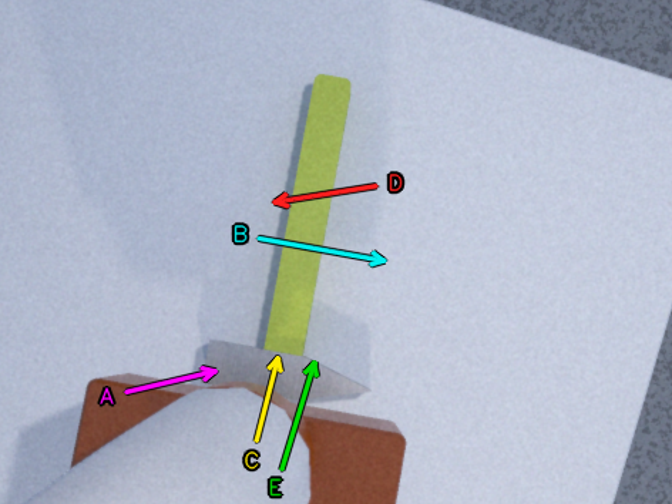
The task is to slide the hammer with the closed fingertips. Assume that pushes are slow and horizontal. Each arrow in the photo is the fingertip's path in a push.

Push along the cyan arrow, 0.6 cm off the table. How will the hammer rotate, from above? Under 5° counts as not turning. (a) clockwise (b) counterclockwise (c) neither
a
